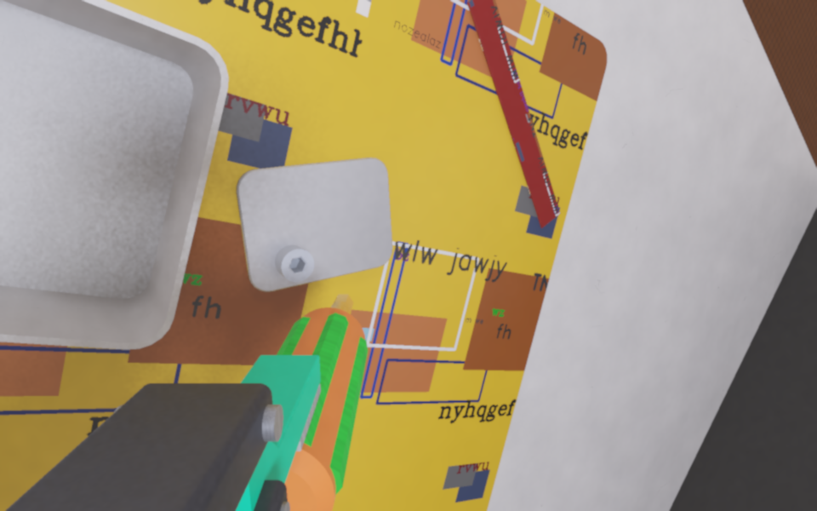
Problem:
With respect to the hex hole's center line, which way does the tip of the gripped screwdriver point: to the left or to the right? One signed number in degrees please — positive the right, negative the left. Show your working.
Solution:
Tip at [343, 302]
50 mm back along its center line: [323, 357]
If it were straight, that would be at [407, 345]
The difference has a component of 75.3 px to the left
At about 2.86 px/mm, that's 75.3 / 2.86 = 26.3 mm
Its tail end leans asin(26.3 / 50) = 32° that way, so its tip points to the right
Answer: 32
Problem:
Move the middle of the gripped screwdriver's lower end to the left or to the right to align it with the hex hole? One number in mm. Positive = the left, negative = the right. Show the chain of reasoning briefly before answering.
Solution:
Tip at [343, 302], hex hole at [298, 265]
Gap along the axis ≈ 61.5 mm
Pushed straight in, it lands at [293, 267]
Its miss has a component of 4.7 px to the left
Scale that way ≈ 1.91 px/mm
Offset = 4.7 / 1.91 = 2.5 mm
Answer: -2.5
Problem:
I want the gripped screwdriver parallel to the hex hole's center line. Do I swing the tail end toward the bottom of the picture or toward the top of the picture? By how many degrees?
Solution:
Up, 1 deg
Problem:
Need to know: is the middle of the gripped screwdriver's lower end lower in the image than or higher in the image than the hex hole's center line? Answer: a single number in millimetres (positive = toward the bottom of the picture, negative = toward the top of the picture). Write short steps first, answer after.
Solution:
Tip at [343, 302], hex hole at [298, 265]
Gap along the axis ≈ 61.5 mm
Pushed straight in, it lands at [293, 267]
Its miss has a component of 1.6 px toward the bottom of the picture
Scale that way ≈ 1.89 px/mm
Offset = 1.6 / 1.89 = 0.8 mm
Answer: 0.8
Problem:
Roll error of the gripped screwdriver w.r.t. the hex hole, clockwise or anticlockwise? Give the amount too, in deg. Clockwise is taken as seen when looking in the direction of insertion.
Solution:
Clockwise, 3 deg
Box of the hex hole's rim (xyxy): [290, 258, 305, 273]
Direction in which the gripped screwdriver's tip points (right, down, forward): [0.00, -0.26, 0.97]
